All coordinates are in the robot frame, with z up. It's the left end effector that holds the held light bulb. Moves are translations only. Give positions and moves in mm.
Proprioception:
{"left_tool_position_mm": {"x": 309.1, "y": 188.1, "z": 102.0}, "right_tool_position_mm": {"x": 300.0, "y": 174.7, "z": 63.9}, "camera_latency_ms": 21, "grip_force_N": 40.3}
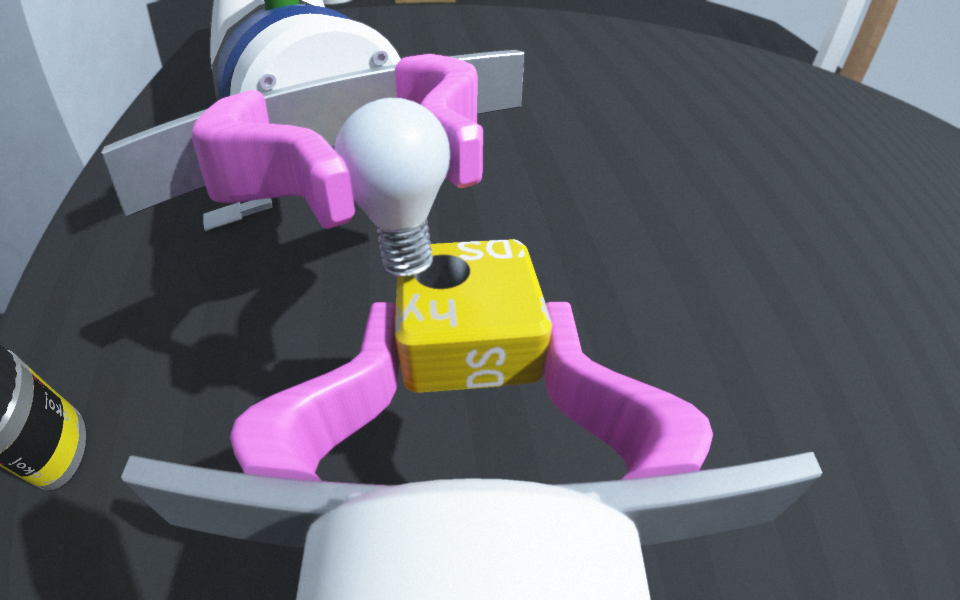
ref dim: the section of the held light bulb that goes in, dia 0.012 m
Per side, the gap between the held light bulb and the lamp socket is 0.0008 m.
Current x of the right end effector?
300.0
